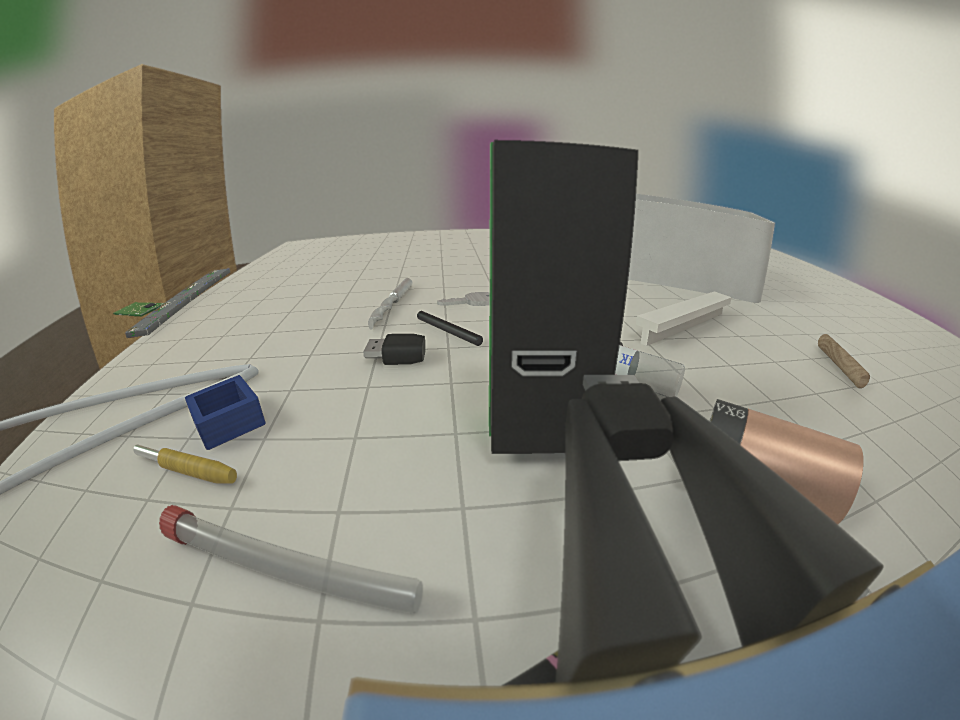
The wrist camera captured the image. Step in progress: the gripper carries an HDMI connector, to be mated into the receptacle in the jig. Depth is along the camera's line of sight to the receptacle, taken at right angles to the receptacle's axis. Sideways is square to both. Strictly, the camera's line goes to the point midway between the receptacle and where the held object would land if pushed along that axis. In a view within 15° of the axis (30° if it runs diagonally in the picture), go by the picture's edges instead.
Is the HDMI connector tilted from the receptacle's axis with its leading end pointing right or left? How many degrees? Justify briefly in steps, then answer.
Leading end at (608, 382)
20 mm back along its center line: (630, 425)
If it were straight, that would be at (630, 425)
The difference has a component of 0.0 px right
At about 4.4 px/mm, that's 0.0 / 4.4 = 0.0 mm
Its tail end leans asin(0.0 / 20) = 0° that way
Final answer: 0°
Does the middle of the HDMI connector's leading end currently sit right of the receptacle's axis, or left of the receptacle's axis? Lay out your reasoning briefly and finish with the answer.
Leading end at (608, 382), receptacle at (543, 363)
Gap along the axis ≈ 3.3 mm
Pushed straight in, it lands at (604, 375)
Its miss has a component of 51.5 px right
Scale that way ≈ 3.74 px/mm
Offset = 51.5 / 3.74 = 13.8 mm
Final answer: right
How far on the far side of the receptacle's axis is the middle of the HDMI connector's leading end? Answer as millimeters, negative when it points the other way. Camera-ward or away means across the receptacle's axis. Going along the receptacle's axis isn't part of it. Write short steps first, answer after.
Leading end at (608, 382), receptacle at (543, 363)
Gap along the axis ≈ 3.3 mm
Pushed straight in, it lands at (604, 375)
Its miss has a component of 35.6 px away from the camera
Scale that way ≈ 3.24 px/mm
Offset = 35.6 / 3.24 = 11.0 mm
Final answer: 11.0
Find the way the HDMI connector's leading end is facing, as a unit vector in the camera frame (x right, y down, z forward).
[0.00, -0.45, 0.90]
